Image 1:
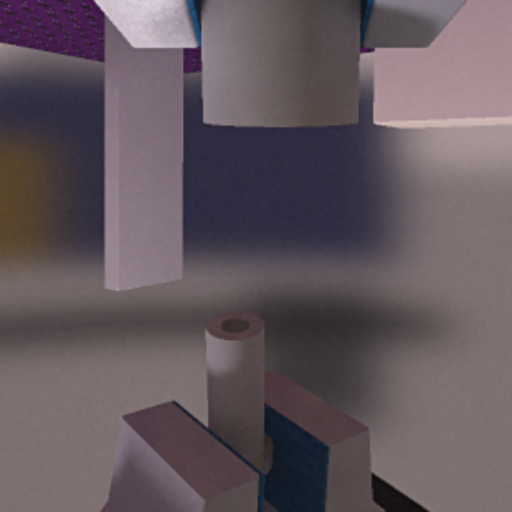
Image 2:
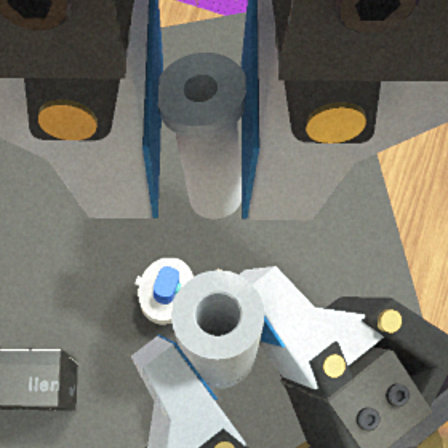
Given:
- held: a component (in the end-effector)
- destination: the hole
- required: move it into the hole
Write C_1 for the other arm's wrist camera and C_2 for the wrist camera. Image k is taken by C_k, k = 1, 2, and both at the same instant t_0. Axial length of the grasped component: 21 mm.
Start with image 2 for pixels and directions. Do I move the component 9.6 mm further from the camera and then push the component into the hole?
Not yet. That move goes the wrong way. Tilt the component's tail end 4 degrees to the right and 6 degrees nearer to the camera, pivoting on its tip. Shift the component 9.6 mm nearer to the camera. Then guide it straight in.
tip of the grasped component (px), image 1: (235, 325)
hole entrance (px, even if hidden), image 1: (280, 121)
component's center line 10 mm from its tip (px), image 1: (235, 391)
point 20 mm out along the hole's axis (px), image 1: (280, 295)
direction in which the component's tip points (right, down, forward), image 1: [0.01, -0.95, -0.30]
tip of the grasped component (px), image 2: (215, 196)
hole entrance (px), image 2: (217, 314)
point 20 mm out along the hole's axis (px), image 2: (216, 275)
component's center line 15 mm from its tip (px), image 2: (205, 124)
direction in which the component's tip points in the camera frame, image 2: [0.12, 0.33, 0.94]
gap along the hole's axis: 26.7 mm
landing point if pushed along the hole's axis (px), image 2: (217, 264)
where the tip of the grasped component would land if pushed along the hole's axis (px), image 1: (232, 117)
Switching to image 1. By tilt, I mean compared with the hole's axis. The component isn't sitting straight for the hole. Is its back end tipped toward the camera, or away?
Away
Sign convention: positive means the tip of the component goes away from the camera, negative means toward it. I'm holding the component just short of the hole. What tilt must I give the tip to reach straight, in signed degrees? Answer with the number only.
7
